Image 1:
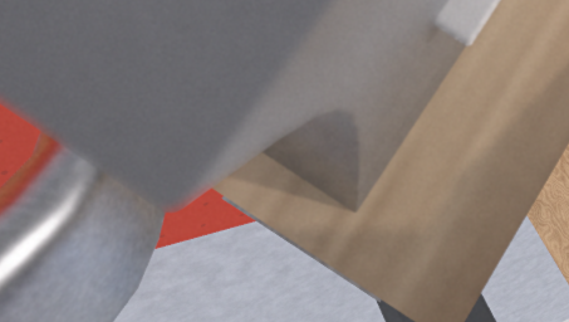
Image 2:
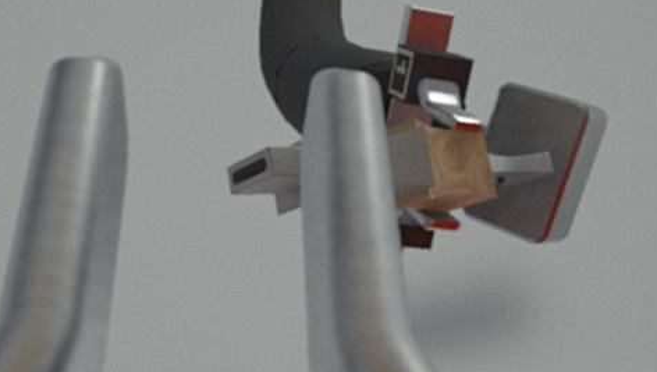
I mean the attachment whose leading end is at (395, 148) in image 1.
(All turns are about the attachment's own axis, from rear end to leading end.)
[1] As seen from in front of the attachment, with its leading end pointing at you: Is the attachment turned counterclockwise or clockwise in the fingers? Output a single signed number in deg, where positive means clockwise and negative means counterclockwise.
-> -32

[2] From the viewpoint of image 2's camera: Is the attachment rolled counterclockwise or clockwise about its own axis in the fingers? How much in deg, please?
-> 32° counterclockwise

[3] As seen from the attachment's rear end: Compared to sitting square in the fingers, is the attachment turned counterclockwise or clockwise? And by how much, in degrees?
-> 32° clockwise

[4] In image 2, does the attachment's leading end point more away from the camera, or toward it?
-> Toward

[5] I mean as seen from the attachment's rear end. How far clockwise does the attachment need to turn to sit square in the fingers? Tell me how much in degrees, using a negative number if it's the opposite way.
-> -32
